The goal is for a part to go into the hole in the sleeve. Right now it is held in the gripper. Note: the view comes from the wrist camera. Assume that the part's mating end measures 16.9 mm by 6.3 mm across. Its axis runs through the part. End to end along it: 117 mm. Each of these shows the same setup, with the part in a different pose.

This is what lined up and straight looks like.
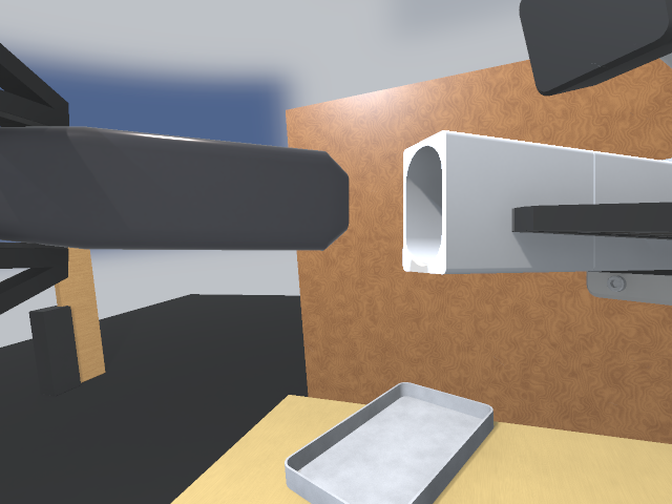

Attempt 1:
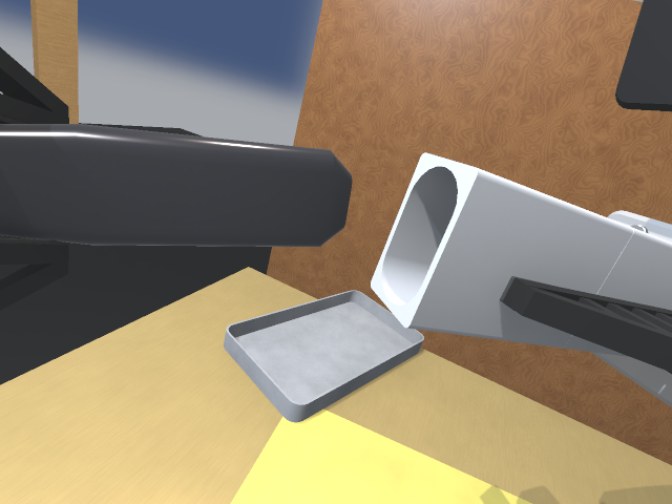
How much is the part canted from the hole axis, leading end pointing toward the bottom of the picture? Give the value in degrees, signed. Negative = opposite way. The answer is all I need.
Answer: -11
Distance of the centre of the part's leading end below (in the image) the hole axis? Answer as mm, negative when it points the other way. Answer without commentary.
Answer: -2.7
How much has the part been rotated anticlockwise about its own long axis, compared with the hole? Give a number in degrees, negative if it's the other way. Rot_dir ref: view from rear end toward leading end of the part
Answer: -2
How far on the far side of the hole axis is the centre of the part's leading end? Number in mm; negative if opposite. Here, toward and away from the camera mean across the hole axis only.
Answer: 11.6
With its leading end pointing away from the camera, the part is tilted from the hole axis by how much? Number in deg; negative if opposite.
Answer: -2
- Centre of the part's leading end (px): [345, 201]
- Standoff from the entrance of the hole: 8.0 mm

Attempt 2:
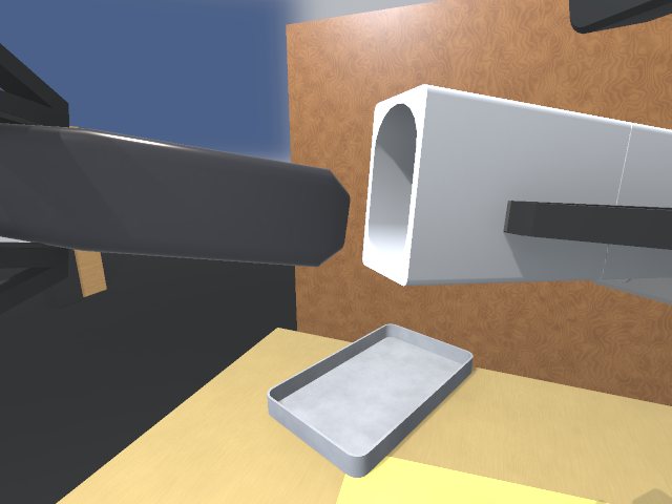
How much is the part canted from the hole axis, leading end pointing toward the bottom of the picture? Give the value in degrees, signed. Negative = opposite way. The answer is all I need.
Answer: 4
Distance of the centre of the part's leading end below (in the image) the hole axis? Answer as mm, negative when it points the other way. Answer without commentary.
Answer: 5.5
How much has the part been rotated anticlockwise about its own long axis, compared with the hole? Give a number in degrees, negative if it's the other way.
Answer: 2
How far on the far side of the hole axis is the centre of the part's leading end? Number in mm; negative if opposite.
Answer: 13.7
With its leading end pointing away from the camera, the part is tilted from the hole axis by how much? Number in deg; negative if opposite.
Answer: 0
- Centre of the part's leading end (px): [343, 221]
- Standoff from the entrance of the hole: 1.4 mm

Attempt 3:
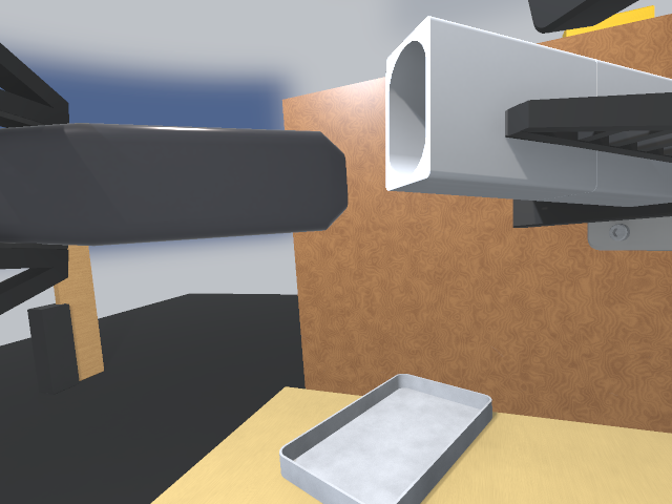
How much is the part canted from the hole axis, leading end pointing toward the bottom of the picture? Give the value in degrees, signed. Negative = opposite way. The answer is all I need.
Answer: -4
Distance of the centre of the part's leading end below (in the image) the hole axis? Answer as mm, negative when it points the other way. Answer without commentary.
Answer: 12.7
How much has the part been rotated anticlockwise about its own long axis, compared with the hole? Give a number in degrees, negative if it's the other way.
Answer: -2
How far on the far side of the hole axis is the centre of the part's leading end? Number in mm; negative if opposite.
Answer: 2.2
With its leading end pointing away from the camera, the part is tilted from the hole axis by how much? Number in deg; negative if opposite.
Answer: 3
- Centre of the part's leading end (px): [342, 181]
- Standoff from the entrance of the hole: 9.2 mm
